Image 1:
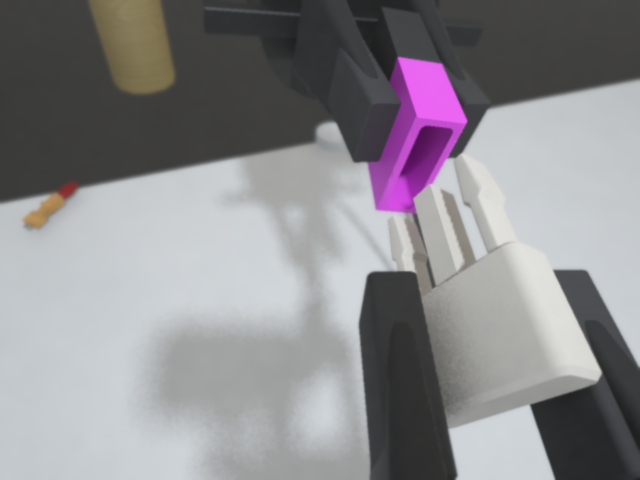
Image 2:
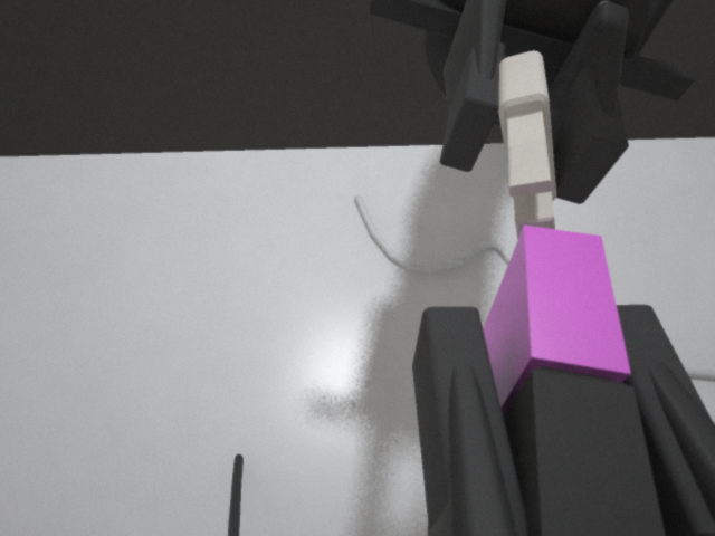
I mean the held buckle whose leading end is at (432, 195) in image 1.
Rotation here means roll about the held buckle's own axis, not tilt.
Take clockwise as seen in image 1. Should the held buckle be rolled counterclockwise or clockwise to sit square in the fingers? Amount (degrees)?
Counterclockwise, 31.0 deg

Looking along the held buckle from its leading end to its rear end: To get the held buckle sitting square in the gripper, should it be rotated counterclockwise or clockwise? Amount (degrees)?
Clockwise, 31.0 deg

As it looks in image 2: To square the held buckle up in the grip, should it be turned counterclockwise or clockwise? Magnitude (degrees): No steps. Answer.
Clockwise, 31.0 deg

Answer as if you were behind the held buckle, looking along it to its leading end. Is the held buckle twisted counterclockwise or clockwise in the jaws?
Clockwise
